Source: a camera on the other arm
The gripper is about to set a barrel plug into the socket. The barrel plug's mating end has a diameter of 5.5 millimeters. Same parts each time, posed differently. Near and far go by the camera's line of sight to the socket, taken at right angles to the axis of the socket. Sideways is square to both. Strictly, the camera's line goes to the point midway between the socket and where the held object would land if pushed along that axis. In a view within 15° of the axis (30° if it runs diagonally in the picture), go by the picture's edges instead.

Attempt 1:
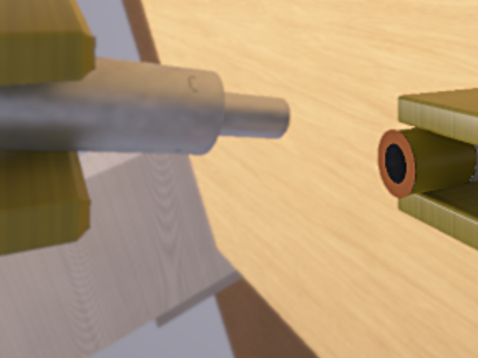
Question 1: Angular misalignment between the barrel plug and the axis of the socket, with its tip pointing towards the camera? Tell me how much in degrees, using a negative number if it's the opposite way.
-9
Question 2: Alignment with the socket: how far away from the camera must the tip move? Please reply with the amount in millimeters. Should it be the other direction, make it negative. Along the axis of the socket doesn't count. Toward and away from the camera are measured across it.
4.2
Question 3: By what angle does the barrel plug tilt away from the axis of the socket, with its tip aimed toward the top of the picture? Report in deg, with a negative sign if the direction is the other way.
-9

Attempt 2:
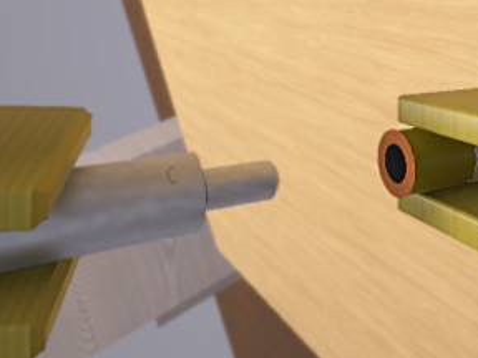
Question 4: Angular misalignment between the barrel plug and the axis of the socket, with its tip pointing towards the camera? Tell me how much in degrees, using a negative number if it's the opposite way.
1
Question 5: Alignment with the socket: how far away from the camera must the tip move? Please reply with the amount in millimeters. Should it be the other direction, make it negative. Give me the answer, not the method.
-2.4
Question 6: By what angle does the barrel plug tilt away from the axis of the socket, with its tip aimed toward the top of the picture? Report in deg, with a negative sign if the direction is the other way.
0

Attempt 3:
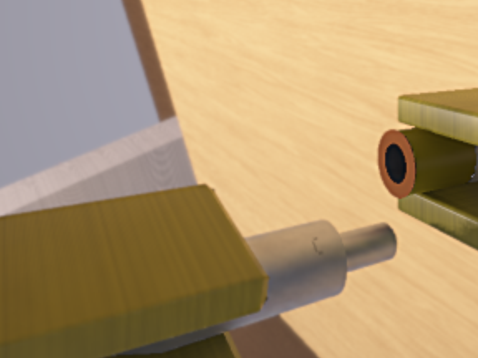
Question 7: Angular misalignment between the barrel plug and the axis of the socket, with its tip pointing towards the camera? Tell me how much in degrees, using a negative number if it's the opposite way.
-3
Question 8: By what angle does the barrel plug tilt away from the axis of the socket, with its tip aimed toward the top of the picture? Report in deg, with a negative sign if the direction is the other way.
1
